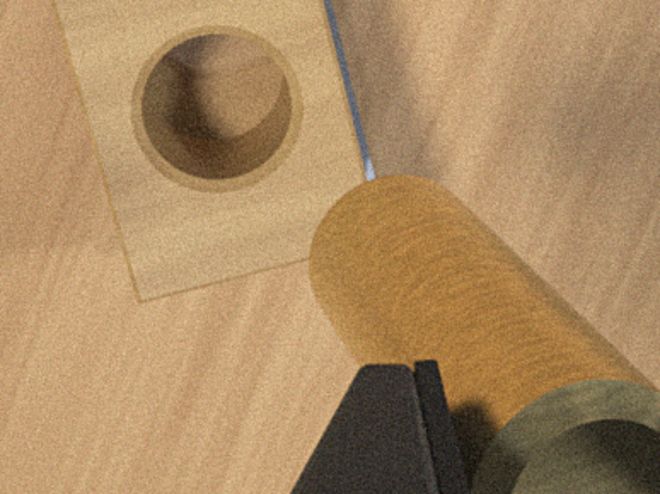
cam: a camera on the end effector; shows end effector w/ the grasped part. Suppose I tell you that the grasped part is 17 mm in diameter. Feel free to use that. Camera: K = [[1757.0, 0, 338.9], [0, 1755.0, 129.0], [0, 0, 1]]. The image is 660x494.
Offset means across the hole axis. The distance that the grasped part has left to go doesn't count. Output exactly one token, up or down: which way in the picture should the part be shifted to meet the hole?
up

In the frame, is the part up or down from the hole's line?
It's down from the line in the frame.

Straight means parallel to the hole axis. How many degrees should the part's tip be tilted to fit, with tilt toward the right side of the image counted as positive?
7.7°

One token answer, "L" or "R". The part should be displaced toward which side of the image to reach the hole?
L

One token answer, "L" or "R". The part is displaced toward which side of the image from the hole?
R
